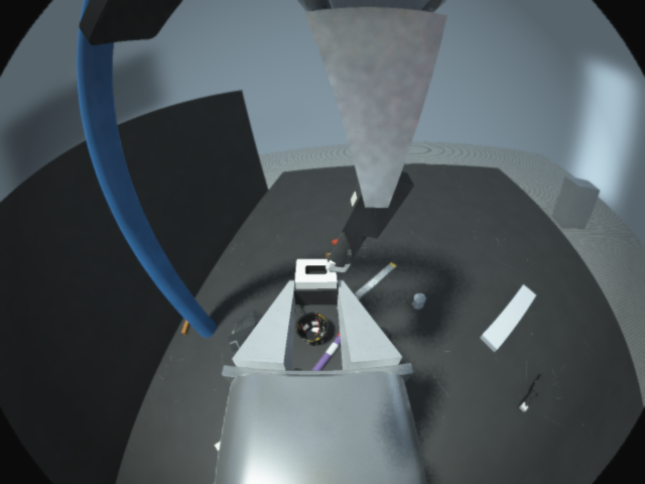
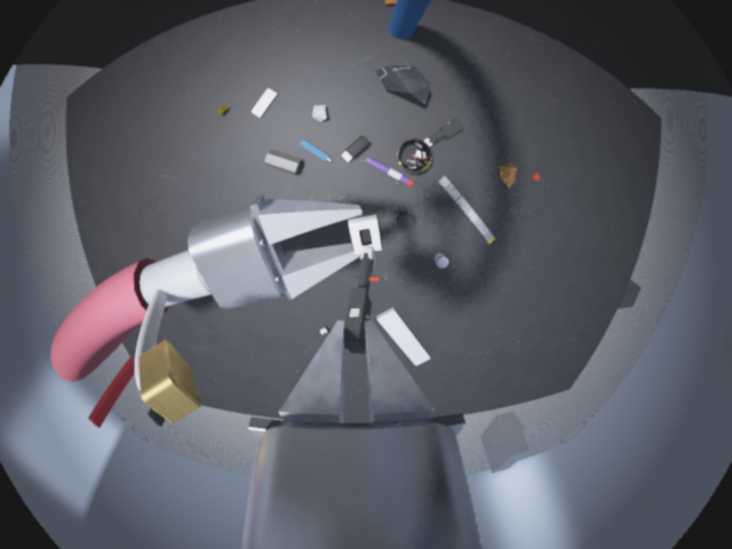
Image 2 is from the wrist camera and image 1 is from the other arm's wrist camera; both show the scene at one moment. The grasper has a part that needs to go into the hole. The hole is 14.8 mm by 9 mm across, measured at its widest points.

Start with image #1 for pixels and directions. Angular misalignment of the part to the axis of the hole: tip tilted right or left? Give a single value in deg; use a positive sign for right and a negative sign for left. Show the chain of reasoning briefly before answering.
Tip at (335, 266)
50 mm back along its center line: (367, 213)
If it were straight, that would be at (340, 197)
The difference has a component of 26.6 px right
At about 1.94 px/mm, that's 26.6 / 1.94 = 13.7 mm
Its back end leans asin(13.7 / 50) = 16° that way, so its tip points left
Answer: -16
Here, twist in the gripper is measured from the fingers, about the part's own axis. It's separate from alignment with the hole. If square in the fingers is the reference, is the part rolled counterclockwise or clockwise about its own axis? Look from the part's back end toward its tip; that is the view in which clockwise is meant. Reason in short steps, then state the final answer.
Across its tip, its midline runs from (326, 265) to (344, 267)
Square in the fingers, that would run from (326, 263) to (344, 269)
So it's rolled about 13° counterclockwise
Answer: counterclockwise
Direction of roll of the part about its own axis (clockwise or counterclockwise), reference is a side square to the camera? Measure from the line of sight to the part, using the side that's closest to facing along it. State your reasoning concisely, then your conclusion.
Across its tip, its midline runs from (326, 265) to (344, 267)
Square to the camera, that would run from (327, 261) to (343, 271)
So it's rolled about 30° counterclockwise
Answer: counterclockwise
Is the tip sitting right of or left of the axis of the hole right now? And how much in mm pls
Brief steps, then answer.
Tip at (335, 266), hole at (316, 269)
Gap along the axis ≈ 2.5 mm
Pushed straight in, it lands at (335, 269)
Its miss has a component of 19.3 px right
Scale that way ≈ 1.51 px/mm
Offset = 19.3 / 1.51 = 12.8 mm
Answer: 12.8 mm right
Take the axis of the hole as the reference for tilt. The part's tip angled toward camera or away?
away
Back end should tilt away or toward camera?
away
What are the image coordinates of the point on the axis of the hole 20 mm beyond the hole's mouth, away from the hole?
(315, 246)
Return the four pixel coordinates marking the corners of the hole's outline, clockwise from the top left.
(305, 265), (326, 264), (327, 274), (304, 274)
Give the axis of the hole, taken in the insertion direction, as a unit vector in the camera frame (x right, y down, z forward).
[-0.01, 0.79, 0.62]
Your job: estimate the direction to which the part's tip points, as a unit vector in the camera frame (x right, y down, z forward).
[-0.28, 0.60, 0.75]
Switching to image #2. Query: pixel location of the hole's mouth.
(365, 237)
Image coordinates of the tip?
(368, 253)
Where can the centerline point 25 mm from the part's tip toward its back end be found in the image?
(364, 279)
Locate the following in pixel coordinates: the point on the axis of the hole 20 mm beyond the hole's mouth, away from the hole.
(367, 251)
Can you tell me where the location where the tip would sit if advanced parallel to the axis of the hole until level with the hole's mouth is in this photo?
(368, 251)
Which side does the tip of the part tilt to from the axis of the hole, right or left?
right
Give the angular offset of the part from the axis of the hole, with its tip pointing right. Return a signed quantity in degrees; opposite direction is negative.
12
